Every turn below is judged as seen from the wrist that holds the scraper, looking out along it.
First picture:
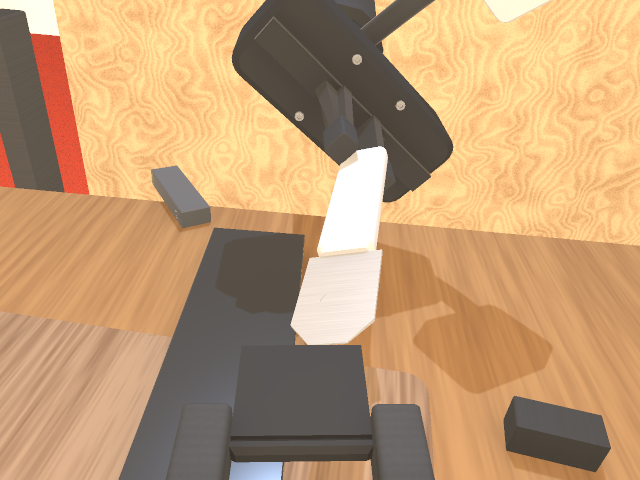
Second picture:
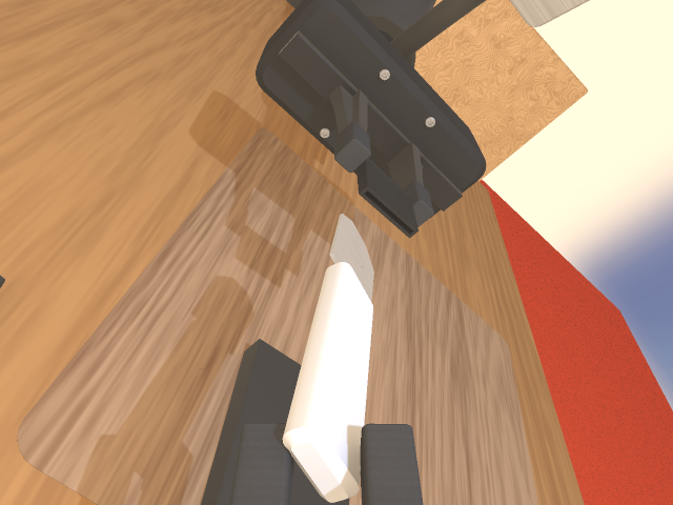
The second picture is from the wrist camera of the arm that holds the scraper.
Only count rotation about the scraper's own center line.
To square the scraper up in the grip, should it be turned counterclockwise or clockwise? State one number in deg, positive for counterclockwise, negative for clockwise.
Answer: -28
